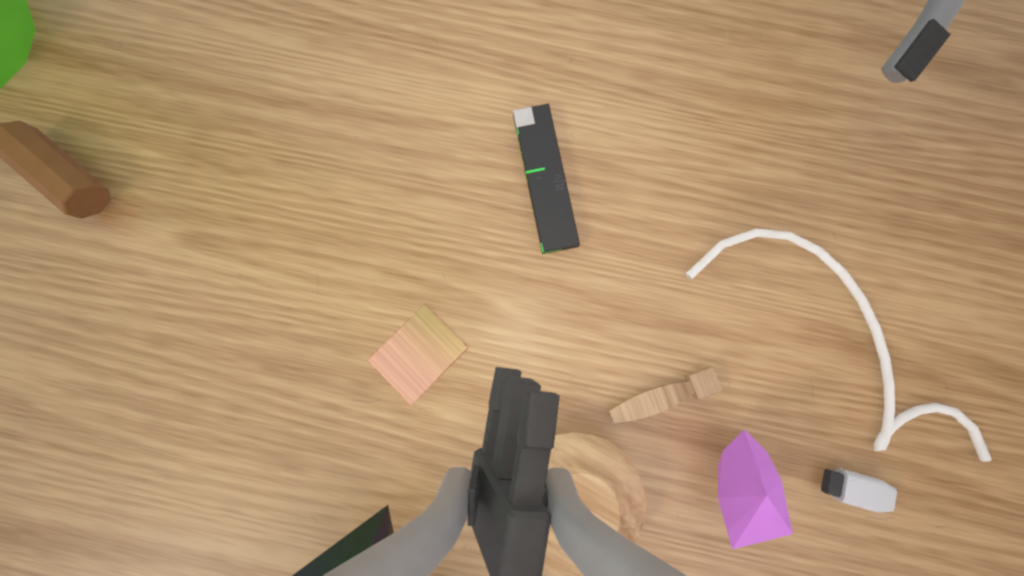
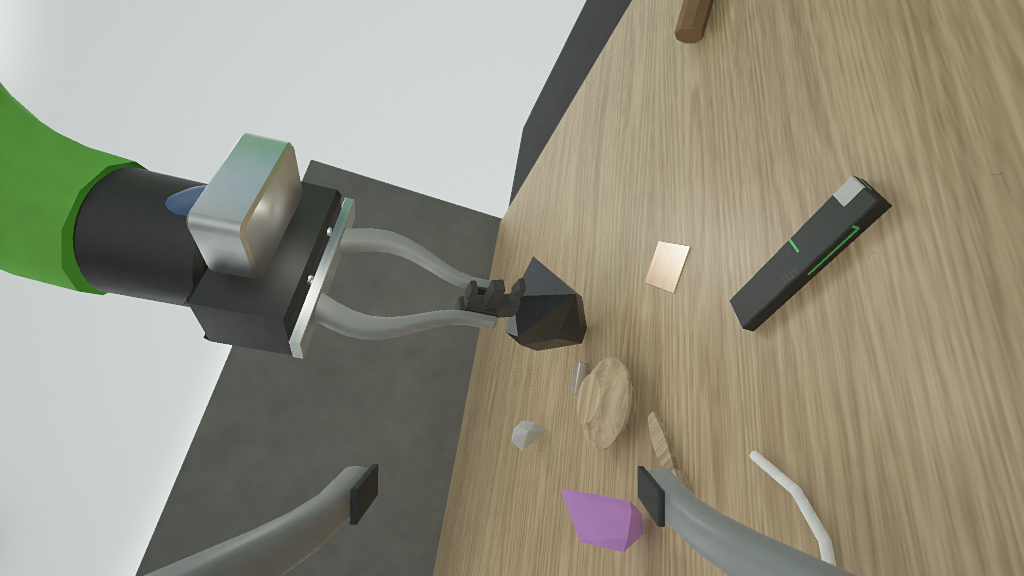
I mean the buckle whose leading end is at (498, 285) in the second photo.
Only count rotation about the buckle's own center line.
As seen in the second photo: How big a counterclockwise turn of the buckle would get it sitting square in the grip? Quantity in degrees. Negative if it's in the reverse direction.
-16
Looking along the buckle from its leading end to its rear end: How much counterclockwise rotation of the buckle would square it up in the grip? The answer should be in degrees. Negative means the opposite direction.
-16
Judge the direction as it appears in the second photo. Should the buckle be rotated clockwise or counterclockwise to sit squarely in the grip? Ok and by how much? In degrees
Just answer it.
clockwise, 16 deg
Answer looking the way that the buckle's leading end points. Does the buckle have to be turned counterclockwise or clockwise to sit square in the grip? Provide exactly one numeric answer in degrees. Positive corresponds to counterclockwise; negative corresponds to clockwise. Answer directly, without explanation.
16
